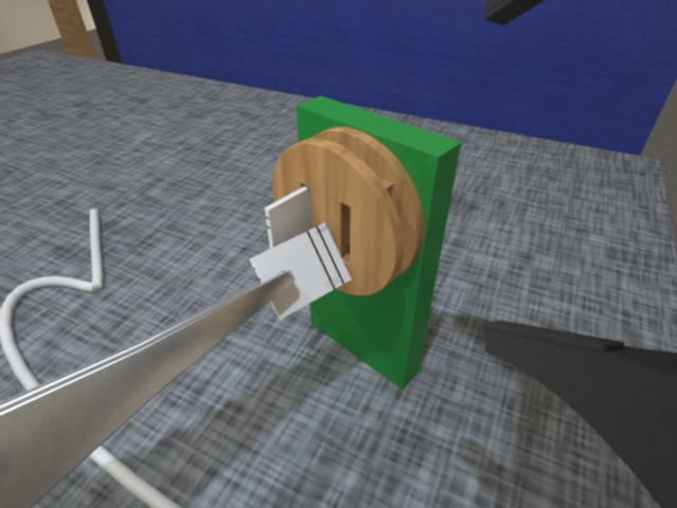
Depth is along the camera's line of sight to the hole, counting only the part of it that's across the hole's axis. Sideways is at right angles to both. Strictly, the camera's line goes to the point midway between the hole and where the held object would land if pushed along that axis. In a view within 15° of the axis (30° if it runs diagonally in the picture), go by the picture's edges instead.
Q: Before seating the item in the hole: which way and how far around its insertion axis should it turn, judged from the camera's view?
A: clockwise 40.3°
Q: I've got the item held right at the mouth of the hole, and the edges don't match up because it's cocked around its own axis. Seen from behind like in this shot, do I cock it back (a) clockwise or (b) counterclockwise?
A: a
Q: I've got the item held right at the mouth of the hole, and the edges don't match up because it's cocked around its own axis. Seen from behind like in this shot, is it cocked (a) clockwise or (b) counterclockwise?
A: b
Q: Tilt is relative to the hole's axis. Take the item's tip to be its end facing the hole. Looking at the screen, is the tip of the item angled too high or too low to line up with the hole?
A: Too low
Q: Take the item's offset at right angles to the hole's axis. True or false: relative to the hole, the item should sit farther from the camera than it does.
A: False
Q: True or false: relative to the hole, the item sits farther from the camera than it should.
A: True
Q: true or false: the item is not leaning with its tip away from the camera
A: true
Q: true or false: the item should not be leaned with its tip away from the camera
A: false
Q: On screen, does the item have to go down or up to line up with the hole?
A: Up
